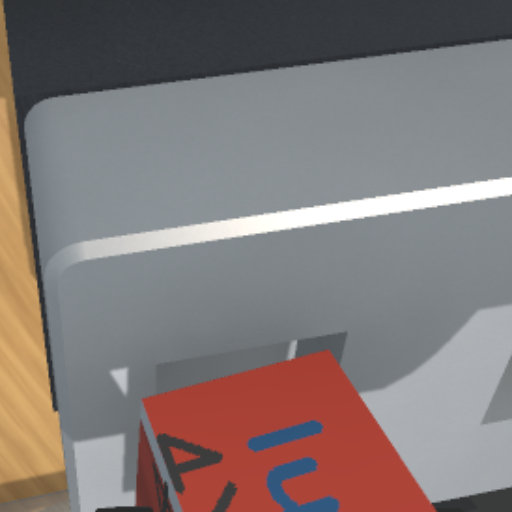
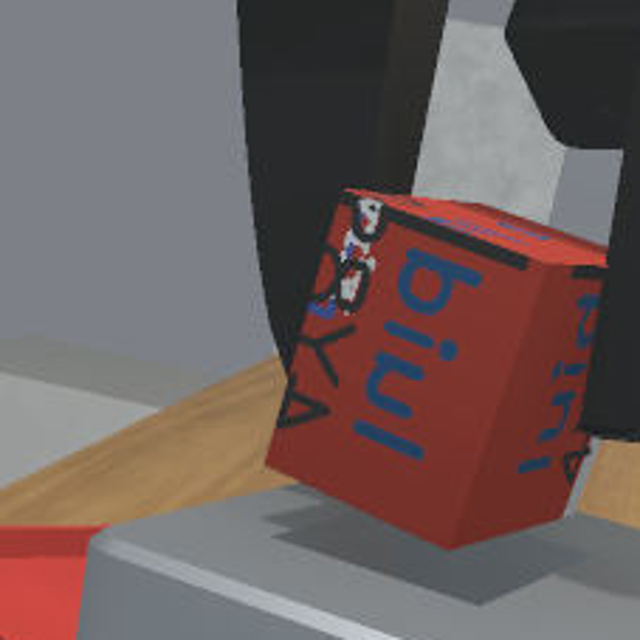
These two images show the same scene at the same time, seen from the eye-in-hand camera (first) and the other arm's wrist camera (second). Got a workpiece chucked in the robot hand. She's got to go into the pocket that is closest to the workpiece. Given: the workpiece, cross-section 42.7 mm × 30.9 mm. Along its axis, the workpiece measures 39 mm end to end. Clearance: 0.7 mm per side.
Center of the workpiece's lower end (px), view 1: (224, 452)
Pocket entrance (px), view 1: (243, 425)
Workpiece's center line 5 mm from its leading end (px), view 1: (237, 482)
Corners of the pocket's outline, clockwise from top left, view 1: (156, 364), (347, 331), (313, 474), (154, 505)
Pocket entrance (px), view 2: (439, 546)
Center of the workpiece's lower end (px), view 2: (425, 491)
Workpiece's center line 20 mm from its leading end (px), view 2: (469, 360)
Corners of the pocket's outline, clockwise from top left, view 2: (269, 536), (408, 498), (594, 555), (479, 606)
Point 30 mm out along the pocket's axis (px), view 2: (487, 339)
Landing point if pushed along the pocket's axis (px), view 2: (416, 531)
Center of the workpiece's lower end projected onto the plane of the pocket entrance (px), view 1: (212, 417)

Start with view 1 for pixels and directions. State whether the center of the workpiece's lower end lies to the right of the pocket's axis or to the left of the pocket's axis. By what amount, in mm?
4.7 mm left

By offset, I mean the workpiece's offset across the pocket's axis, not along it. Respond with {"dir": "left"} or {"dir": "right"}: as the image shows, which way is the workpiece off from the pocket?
{"dir": "left"}

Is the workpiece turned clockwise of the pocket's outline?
Yes.

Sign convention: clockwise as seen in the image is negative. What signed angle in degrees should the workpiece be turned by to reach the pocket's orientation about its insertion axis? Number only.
3

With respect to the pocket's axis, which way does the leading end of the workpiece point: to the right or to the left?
Left

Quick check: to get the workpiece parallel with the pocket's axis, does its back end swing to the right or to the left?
Left

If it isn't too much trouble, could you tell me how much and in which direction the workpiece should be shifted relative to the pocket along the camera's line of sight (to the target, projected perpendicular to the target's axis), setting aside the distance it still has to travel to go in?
5.5 mm away from the camera

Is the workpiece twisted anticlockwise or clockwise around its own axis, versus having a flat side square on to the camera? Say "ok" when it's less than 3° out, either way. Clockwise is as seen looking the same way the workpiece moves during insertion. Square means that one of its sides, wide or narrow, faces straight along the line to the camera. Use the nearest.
Clockwise
